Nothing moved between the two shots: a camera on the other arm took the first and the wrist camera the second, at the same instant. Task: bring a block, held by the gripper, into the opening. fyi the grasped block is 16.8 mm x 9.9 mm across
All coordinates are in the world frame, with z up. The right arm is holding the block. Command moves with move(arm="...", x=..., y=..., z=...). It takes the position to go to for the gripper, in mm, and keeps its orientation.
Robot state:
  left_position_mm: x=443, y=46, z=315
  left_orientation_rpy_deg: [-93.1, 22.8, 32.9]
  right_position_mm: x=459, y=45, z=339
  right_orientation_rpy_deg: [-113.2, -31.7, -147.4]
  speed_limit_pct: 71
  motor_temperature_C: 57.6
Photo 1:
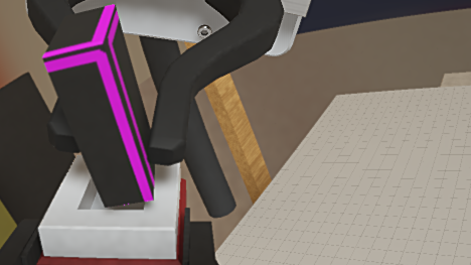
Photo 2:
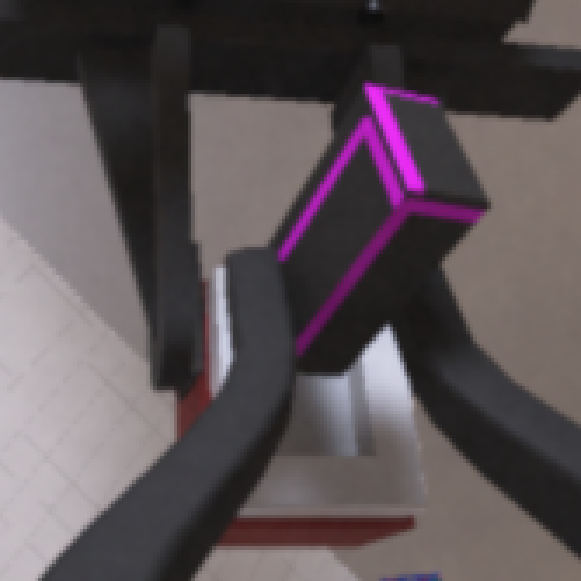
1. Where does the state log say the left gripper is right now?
x=443, y=46, z=315
